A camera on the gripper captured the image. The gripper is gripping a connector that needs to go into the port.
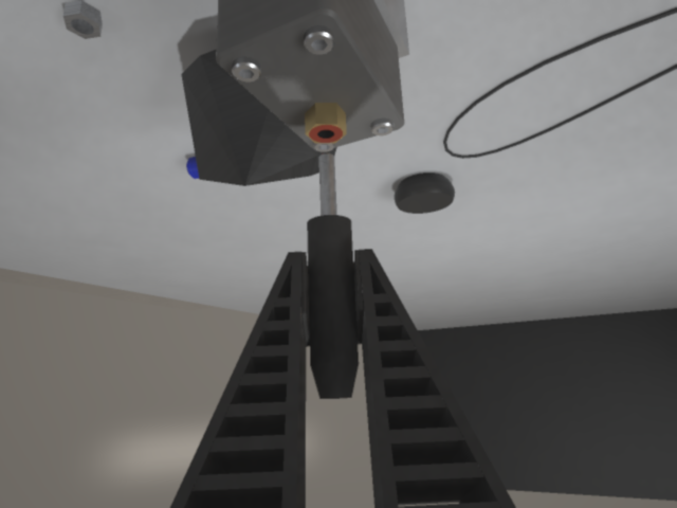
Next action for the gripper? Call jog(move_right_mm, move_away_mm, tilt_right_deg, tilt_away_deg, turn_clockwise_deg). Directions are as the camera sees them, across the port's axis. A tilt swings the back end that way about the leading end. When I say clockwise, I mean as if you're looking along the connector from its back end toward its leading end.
jog(0.0, 0.0, 0, 0, 0)
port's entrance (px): (326, 134)
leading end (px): (326, 155)
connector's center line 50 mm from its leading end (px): (334, 358)
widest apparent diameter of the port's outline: 17 px
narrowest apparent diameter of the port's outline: 9 px
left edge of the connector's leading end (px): (321, 155)
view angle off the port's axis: 59 deg
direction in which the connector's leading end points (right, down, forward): [-0.04, -0.96, 0.27]
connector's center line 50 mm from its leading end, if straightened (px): (334, 358)
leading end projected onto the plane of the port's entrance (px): (325, 134)
